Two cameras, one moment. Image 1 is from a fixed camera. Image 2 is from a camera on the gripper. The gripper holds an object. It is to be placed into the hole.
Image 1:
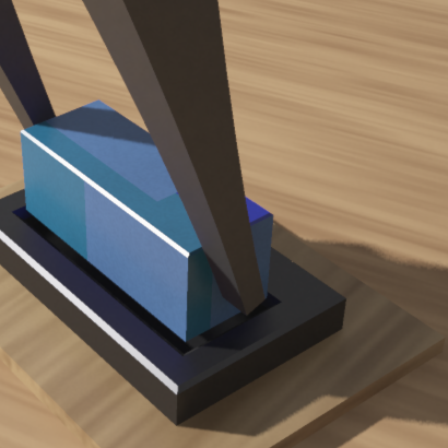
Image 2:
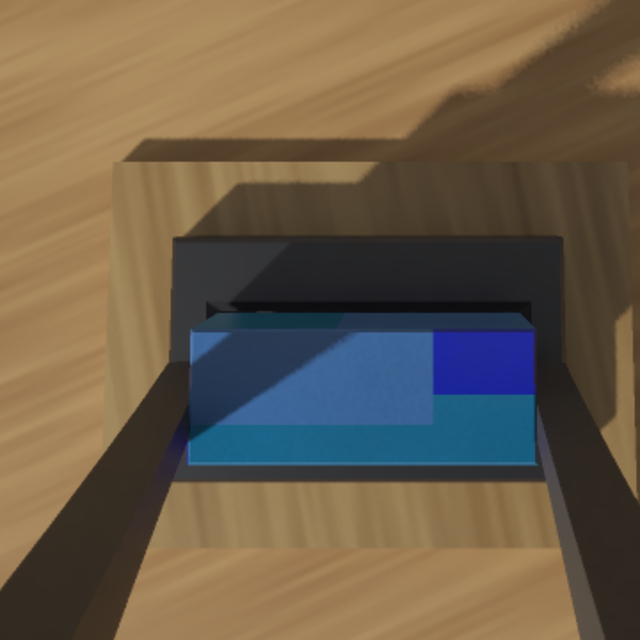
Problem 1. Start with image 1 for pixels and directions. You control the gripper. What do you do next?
It's lined up and straight, so slide it straight in.
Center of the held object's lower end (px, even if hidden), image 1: (139, 252)
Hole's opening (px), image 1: (138, 254)
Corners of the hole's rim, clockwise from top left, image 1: (23, 212), (101, 178), (267, 300), (184, 346)
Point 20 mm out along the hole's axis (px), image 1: (137, 176)
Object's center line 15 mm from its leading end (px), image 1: (139, 195)
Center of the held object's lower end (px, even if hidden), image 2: (368, 371)
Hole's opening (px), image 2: (368, 372)
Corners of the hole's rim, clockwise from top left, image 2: (216, 312), (520, 312), (522, 434), (213, 434)
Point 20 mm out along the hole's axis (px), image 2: (363, 396)
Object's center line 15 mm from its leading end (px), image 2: (364, 388)
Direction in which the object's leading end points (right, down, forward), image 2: [0.00, 0.11, 0.99]
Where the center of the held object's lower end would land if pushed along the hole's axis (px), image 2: (368, 371)
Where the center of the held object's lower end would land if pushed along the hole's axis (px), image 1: (139, 253)
